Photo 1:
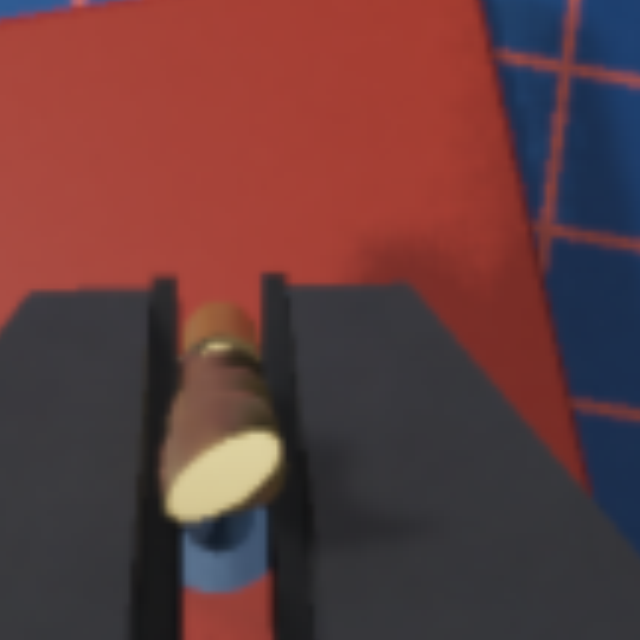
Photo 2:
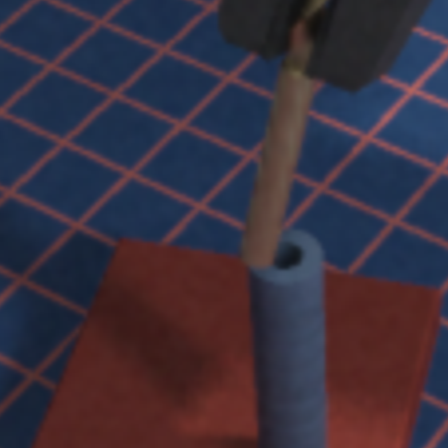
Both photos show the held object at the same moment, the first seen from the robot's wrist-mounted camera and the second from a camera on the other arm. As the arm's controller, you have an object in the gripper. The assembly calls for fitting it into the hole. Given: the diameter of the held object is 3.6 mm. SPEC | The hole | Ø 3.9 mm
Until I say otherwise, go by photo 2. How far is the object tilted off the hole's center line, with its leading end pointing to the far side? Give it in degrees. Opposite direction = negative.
-3
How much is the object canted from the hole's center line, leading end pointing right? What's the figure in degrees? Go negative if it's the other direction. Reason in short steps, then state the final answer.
Leading end at (256, 257)
20 mm back along its center line: (291, 101)
If it were straight, that would be at (247, 107)
The difference has a component of 44.4 px right
At about 10.83 px/mm, that's 44.4 / 10.83 = 4.1 mm
Its back end leans asin(4.1 / 20) = 12° that way, so its leading end points left
Answer: -12
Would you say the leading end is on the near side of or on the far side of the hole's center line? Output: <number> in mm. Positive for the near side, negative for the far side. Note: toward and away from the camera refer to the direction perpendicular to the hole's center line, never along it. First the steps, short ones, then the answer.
Leading end at (256, 257), hole at (284, 255)
Gap along the axis ≈ 8.3 mm
Pushed straight in, it lands at (259, 314)
Its miss has a component of 57.8 px to the near side
Scale that way ≈ 7.14 px/mm
Offset = 57.8 / 7.14 = 8.1 mm
Answer: 8.1
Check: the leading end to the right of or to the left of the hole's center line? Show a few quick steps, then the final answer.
Leading end at (256, 257), hole at (284, 255)
Gap along the axis ≈ 8.3 mm
Pushed straight in, it lands at (259, 314)
Its miss has a component of 28.3 px left
Scale that way ≈ 9.73 px/mm
Offset = 28.3 / 9.73 = 2.9 mm
Answer: left
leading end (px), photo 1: (220, 336)
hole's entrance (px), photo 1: (217, 514)
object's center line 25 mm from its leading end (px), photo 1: (221, 381)
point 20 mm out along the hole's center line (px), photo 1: (290, 512)
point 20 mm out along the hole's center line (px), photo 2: (278, 113)
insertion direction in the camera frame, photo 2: [0.03, 0.74, 0.67]
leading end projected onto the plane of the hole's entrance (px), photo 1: (195, 348)
